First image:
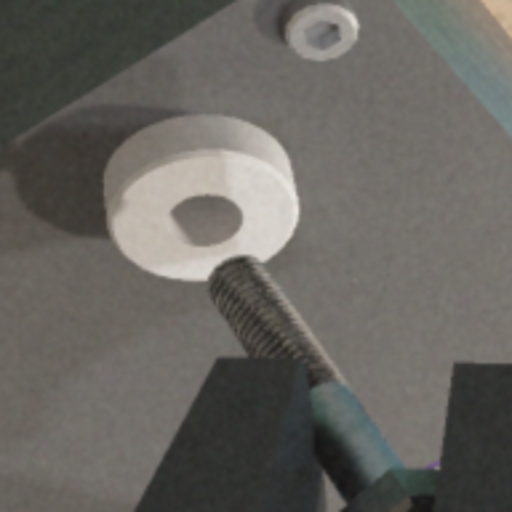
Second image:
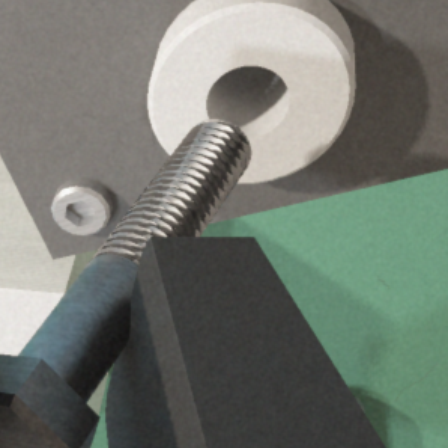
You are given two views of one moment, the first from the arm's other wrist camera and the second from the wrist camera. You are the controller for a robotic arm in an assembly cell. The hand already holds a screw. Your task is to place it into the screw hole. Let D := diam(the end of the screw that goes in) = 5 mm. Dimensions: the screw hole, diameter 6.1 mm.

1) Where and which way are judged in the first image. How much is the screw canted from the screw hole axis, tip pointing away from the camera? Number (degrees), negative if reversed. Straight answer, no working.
5.4
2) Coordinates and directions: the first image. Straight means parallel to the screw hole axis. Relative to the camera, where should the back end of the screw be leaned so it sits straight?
Away from the camera
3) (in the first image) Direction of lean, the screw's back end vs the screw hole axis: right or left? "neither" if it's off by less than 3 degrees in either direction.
Right
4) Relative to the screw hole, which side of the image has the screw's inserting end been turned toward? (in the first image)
Left
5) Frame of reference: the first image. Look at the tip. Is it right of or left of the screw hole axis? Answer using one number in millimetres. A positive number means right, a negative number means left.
1.5
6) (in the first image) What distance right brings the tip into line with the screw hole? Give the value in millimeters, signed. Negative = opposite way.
-1.5
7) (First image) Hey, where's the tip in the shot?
(234, 277)
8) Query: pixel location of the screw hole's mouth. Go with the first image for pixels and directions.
(205, 220)
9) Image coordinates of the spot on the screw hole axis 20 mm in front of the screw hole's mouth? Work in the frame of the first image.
(235, 413)
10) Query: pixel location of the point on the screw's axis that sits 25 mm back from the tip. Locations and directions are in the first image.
(378, 490)
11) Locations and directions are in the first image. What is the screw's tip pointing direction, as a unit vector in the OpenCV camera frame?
[-0.55, -0.62, 0.56]
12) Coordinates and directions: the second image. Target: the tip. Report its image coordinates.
(219, 148)
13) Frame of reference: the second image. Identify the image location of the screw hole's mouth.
(247, 103)
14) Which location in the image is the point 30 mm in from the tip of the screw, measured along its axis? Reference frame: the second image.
(5, 443)
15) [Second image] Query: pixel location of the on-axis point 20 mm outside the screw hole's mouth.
(227, 269)
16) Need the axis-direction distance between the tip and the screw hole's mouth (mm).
6.7 mm
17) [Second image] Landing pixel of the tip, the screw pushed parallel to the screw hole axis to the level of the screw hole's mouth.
(226, 100)
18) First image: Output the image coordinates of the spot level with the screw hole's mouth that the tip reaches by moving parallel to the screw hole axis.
(224, 217)
